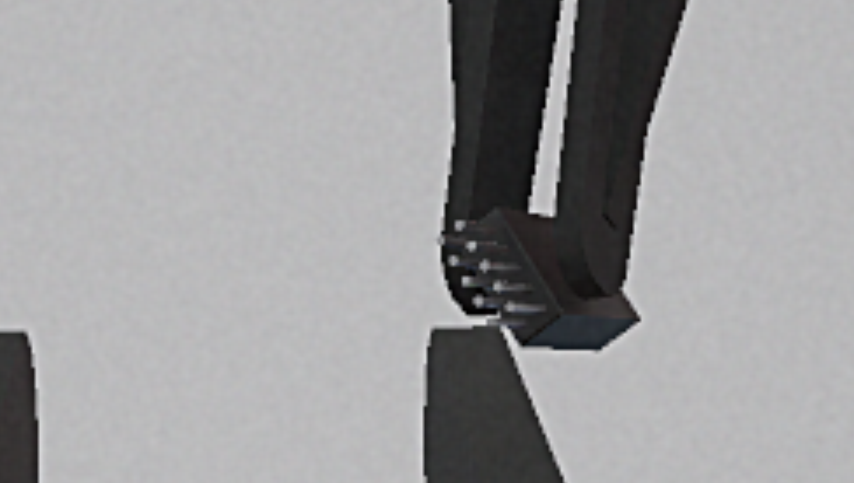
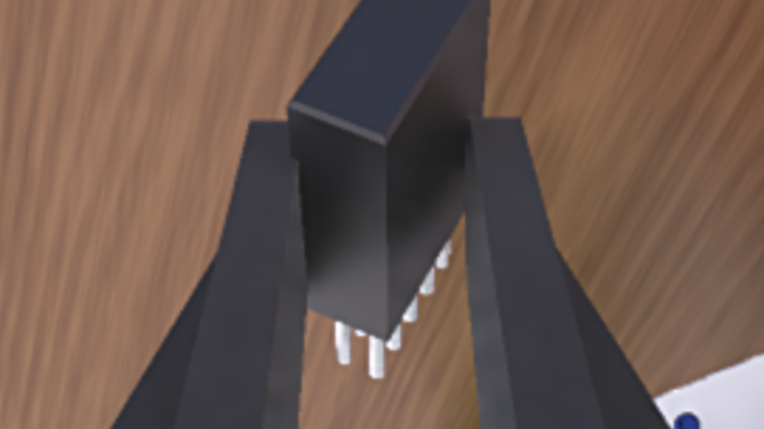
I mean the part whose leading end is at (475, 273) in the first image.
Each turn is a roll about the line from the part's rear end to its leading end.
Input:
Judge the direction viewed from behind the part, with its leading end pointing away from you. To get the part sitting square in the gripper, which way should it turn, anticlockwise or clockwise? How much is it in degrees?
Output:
Anticlockwise, 27°
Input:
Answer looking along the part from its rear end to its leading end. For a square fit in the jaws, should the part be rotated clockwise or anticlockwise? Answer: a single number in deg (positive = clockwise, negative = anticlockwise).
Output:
-27
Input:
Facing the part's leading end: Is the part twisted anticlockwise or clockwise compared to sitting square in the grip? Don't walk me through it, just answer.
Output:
Anticlockwise
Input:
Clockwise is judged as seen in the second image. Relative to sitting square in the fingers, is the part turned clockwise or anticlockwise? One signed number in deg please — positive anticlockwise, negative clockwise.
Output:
-27
